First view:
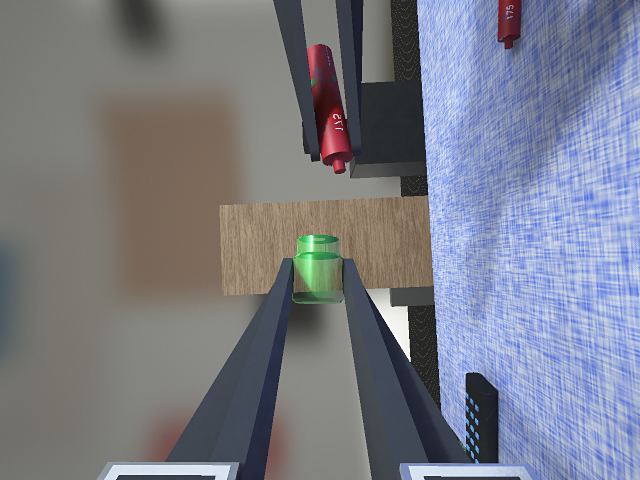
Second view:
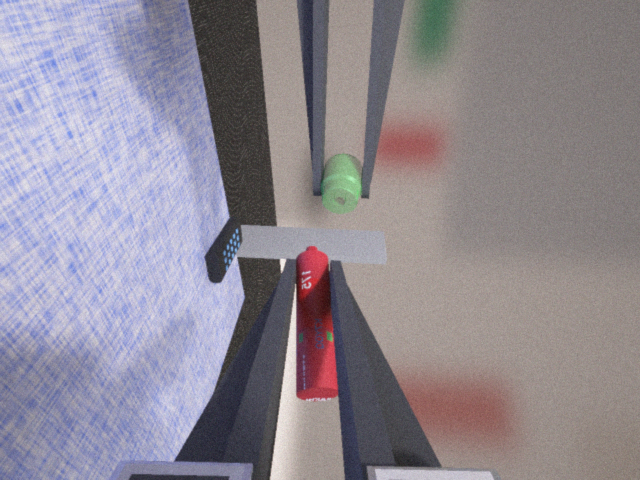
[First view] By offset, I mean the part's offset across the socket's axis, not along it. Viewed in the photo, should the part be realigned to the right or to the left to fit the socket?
Left

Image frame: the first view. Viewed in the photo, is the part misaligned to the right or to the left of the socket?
Right

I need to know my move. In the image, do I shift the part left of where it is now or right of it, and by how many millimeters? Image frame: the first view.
Left of it, 9 mm

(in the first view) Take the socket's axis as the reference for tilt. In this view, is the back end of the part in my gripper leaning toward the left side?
Yes

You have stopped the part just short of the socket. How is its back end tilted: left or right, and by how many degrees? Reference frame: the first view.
Left, 10°

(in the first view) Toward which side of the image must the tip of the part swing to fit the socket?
Left
